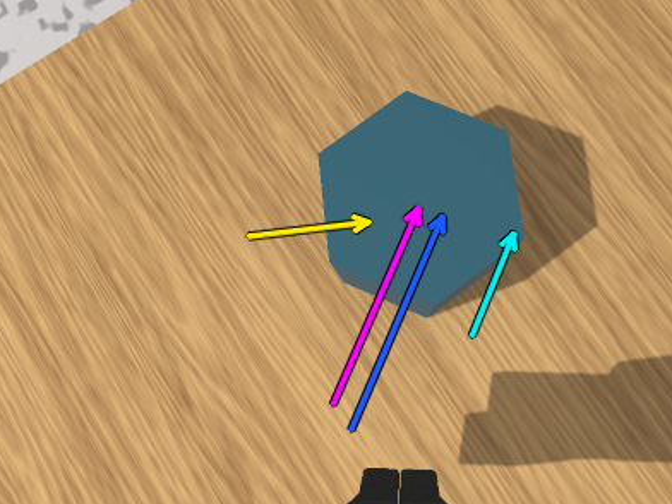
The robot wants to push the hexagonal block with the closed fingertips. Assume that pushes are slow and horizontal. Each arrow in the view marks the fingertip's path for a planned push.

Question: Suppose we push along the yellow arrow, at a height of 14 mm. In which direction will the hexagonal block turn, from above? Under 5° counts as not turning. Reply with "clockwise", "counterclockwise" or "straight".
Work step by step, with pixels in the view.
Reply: The push goes from (249, 236) to (368, 222).
In the view, it goes mostly right.
The center of mass is at (417, 214). Projected to the push's height, it's at (417, 219).
The push's line passes through the center of mass.
Pushing right, through the center of mass, slides it with almost no turn.
Answer: straight
